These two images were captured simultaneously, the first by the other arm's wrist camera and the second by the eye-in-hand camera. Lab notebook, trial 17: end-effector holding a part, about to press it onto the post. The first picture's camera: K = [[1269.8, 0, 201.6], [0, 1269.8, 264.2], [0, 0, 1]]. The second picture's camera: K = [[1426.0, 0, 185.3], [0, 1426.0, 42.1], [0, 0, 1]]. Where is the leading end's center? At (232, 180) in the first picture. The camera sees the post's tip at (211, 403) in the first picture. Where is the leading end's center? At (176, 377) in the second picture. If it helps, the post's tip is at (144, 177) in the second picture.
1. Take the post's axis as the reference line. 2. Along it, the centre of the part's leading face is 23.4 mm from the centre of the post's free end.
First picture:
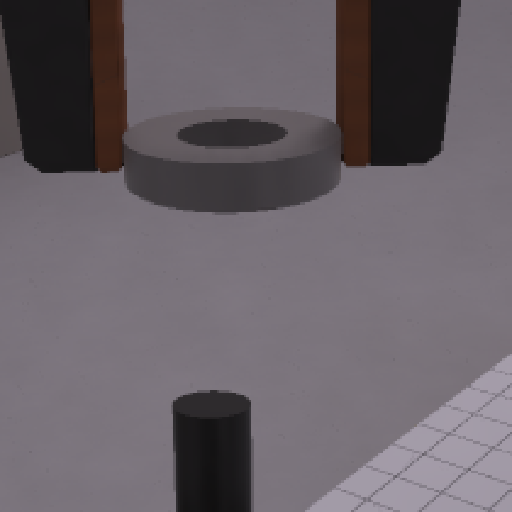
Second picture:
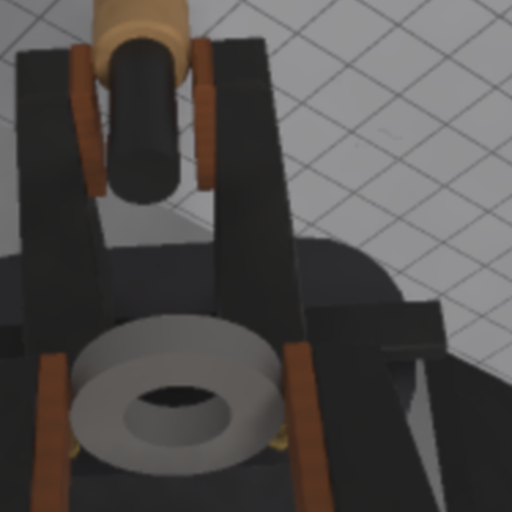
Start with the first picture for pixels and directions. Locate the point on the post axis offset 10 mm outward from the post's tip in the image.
(209, 307)
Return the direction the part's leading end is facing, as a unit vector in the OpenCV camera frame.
[0.03, 0.94, 0.35]
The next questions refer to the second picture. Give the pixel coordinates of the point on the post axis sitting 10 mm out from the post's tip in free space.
(145, 242)
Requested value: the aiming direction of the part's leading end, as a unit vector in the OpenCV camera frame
[-0.04, -0.67, 0.74]
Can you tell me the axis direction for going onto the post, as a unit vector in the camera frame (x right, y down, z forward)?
[-0.04, -0.58, 0.82]
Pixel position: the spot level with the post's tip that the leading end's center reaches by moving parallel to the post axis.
(169, 209)
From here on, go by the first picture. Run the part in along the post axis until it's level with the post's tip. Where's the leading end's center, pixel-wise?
(237, 420)
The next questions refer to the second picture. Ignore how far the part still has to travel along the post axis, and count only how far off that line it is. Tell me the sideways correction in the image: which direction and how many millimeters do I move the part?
Left, 2.6 mm
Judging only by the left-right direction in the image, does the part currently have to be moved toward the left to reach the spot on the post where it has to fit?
Yes
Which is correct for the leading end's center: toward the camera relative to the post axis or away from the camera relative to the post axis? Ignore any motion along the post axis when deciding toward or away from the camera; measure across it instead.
Away
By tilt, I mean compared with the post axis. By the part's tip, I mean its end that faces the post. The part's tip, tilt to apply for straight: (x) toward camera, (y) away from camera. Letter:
y
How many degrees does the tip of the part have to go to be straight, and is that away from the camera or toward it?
7°, away from the camera
